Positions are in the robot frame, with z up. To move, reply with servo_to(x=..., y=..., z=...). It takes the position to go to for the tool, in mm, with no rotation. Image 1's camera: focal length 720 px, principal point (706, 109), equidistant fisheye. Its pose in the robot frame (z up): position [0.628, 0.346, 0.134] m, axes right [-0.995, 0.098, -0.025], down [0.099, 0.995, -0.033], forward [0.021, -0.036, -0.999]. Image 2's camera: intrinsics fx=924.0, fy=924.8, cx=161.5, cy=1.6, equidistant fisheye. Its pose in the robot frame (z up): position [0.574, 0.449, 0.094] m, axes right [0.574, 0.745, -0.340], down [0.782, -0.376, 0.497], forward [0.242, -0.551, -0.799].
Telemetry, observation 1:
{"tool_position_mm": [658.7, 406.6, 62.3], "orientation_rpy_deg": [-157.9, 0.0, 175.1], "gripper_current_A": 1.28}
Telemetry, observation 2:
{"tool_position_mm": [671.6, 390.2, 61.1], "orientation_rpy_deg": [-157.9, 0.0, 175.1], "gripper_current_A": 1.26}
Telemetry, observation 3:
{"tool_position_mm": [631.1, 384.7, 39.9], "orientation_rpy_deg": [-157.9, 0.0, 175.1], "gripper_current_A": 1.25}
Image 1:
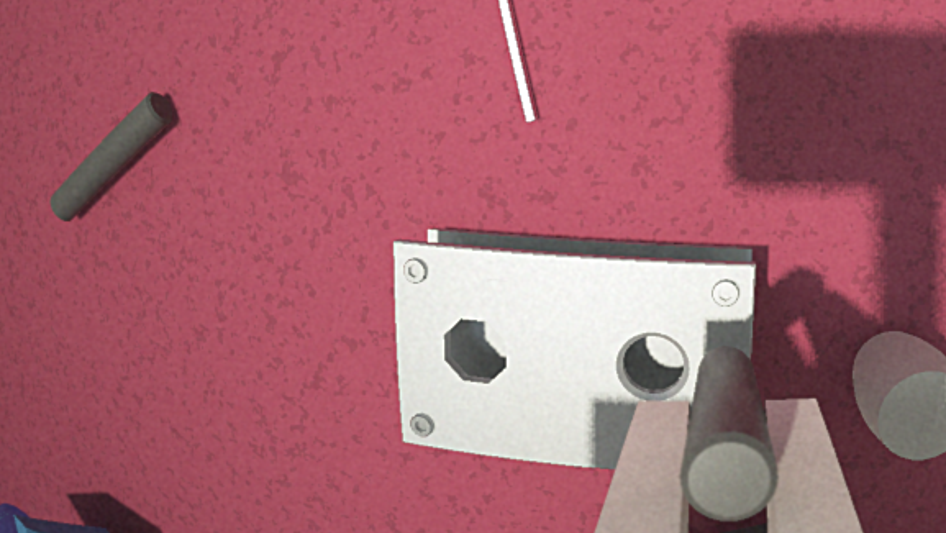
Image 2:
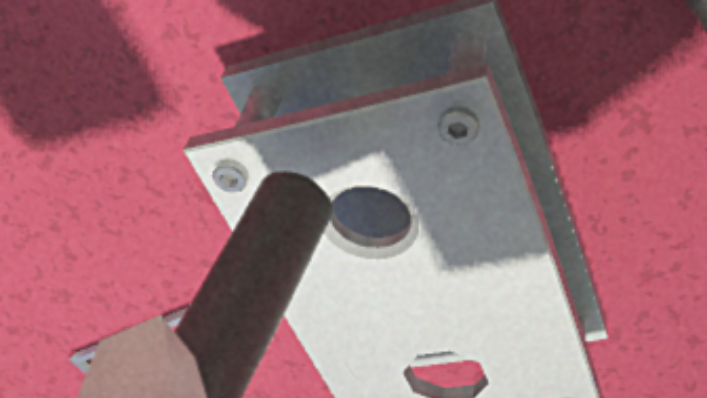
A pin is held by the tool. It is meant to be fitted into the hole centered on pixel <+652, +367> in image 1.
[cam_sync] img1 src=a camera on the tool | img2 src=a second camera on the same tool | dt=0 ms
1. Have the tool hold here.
servo_to(x=631.1, y=384.7, z=39.9)
